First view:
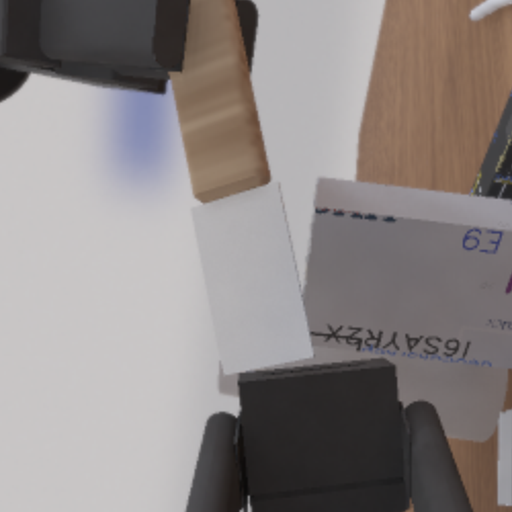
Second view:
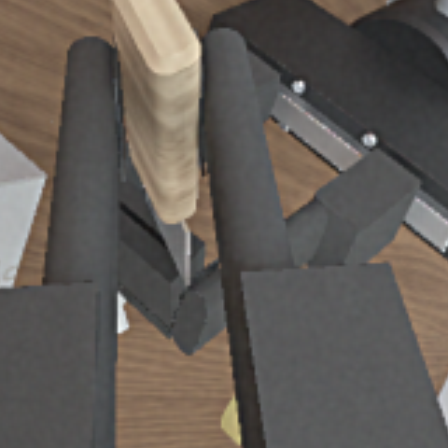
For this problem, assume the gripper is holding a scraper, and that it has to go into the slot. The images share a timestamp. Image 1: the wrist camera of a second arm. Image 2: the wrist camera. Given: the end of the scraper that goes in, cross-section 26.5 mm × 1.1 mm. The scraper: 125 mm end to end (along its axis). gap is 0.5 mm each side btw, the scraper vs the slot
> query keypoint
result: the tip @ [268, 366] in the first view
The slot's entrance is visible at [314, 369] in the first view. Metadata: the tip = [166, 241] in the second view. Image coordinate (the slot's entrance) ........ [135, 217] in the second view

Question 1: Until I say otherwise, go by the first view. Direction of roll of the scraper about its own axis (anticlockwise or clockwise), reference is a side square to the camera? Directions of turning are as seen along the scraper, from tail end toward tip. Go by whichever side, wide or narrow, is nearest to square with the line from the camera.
clockwise

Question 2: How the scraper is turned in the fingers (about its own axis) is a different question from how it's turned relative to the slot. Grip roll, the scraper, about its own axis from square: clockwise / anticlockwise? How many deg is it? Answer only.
anticlockwise, 22.4°

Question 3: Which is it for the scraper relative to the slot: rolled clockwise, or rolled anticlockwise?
clockwise

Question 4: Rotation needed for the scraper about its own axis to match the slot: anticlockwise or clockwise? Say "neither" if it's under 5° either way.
anticlockwise

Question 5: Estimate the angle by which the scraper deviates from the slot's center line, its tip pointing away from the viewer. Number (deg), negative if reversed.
-8.1
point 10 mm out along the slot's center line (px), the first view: [311, 331]
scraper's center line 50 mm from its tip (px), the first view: [231, 184]
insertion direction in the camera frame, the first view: [0.09, 0.99, 0.06]
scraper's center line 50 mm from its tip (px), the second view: [162, 176]
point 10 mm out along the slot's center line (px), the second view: [134, 199]
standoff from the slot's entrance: 2 mm
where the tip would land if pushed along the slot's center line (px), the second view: [166, 245]
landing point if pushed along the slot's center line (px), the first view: [269, 374]

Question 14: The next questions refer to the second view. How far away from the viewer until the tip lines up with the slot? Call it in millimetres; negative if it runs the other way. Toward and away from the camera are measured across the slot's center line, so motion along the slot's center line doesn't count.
8

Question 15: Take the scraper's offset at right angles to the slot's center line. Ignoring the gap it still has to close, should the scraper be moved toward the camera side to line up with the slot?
No
